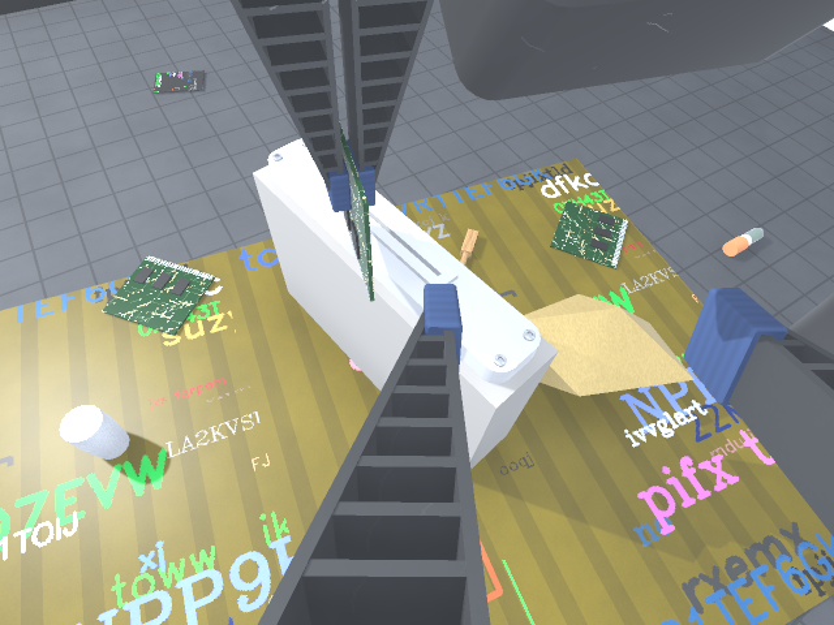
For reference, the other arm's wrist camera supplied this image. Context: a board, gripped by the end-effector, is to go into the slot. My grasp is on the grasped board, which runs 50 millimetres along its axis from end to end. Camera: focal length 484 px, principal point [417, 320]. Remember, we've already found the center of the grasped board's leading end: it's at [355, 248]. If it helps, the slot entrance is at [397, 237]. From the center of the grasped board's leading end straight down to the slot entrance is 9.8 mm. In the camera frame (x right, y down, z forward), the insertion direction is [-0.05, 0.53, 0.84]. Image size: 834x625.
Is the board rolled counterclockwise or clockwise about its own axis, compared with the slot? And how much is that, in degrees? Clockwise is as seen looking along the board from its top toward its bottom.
Clockwise, 25 degrees
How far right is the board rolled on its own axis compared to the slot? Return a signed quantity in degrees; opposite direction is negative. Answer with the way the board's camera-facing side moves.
-25
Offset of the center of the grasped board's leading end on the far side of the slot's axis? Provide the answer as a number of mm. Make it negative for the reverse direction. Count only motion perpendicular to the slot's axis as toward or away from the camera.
-13.9
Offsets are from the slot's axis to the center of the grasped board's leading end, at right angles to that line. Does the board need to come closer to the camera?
No.
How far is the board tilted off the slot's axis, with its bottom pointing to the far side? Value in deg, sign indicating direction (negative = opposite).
+1
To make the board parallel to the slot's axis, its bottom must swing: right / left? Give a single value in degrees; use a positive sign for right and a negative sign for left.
0
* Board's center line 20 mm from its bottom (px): [351, 212]
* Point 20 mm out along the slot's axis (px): [398, 203]
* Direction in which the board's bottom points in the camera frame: [-0.04, 0.52, 0.85]
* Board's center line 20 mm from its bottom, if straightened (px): [352, 211]
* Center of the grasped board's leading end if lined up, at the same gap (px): [397, 221]
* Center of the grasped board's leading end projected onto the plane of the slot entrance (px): [357, 263]
